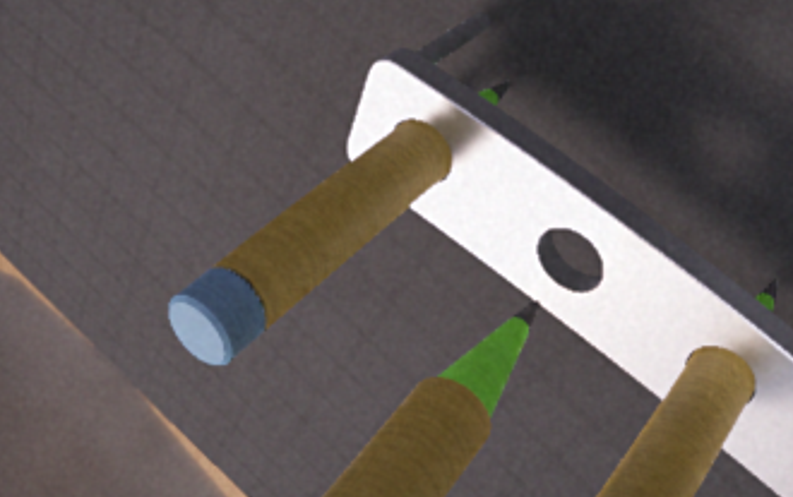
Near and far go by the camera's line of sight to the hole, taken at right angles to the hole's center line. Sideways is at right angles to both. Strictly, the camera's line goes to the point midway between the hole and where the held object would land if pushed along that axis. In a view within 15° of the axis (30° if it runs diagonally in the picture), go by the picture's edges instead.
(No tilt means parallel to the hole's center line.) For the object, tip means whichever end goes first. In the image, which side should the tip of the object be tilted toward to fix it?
Right
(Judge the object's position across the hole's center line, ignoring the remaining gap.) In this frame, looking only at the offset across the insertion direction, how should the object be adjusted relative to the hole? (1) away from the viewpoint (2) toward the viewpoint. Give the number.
1
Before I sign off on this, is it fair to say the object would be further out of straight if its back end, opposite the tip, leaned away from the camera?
No
